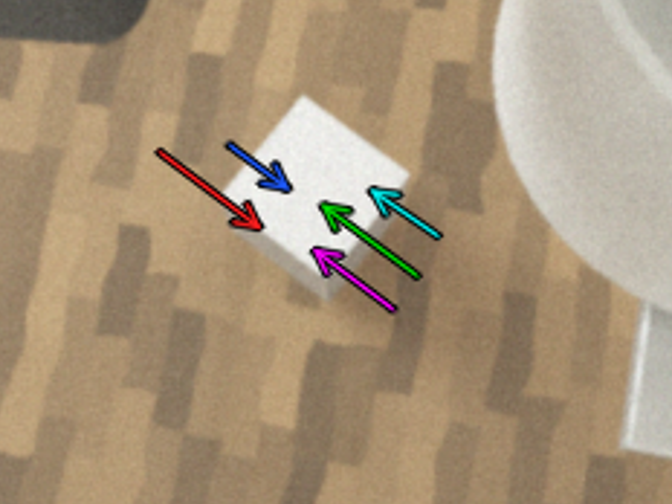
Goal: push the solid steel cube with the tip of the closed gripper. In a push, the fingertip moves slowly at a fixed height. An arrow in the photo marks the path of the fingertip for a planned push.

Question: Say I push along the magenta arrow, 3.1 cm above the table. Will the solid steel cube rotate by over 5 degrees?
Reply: Yes.

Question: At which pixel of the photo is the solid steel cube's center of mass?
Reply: [316, 203]

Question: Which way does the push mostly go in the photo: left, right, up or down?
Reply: left

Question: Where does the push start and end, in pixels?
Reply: From [393, 309] to [315, 250]
